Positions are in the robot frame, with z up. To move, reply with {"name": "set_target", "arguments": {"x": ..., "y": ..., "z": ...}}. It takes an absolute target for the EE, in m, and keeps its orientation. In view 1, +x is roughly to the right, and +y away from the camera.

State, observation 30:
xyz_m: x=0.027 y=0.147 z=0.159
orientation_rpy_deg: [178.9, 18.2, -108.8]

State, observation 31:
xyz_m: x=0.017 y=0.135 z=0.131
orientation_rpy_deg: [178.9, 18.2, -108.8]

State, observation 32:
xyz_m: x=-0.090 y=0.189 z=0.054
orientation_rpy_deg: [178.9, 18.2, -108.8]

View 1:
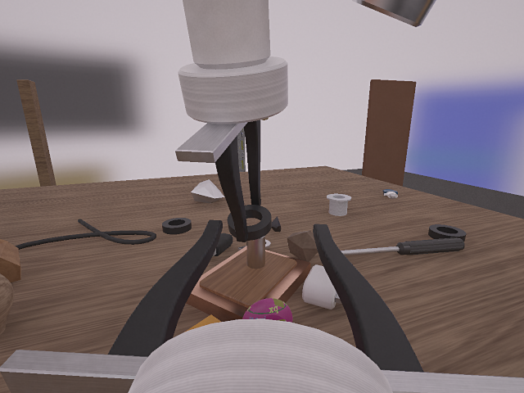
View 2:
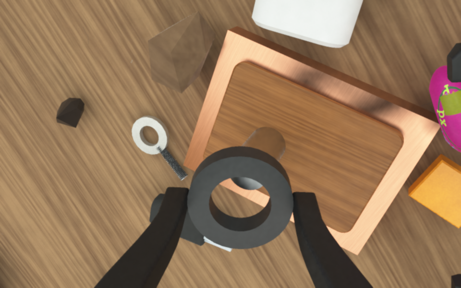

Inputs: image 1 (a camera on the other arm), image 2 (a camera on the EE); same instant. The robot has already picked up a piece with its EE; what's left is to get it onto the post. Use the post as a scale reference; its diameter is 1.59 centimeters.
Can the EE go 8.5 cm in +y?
{"name": "set_target", "arguments": {"x": -0.090, "y": 0.274, "z": 0.054}}
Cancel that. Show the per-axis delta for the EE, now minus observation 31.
x=-0.107 y=0.054 z=-0.077
